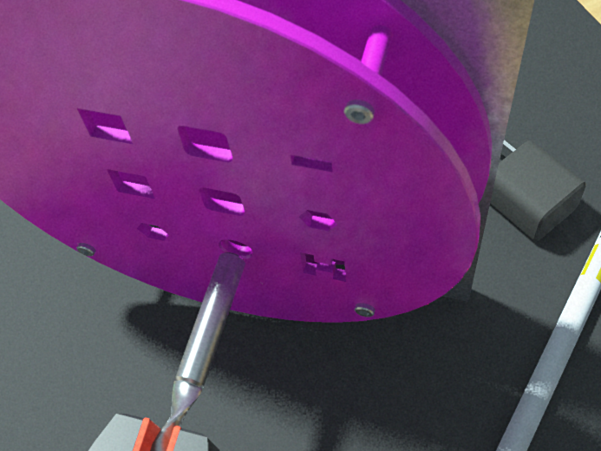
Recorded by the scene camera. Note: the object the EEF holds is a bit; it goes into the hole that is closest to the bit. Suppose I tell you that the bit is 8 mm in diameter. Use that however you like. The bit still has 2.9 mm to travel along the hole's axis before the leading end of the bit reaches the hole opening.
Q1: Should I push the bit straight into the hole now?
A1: Yes. It's lined up and straight, so push it straight in.
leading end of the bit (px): [233, 257]
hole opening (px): [235, 249]
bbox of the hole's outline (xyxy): [220, 240, 251, 257]
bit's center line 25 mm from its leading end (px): [205, 336]
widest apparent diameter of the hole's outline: 32 px
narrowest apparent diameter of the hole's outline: 14 px
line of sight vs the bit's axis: 65.9°
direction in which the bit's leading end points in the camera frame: [0.27, -0.80, 0.54]
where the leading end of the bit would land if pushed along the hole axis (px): [236, 249]
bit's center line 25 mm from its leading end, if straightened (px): [205, 336]
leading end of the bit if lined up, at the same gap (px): [232, 257]
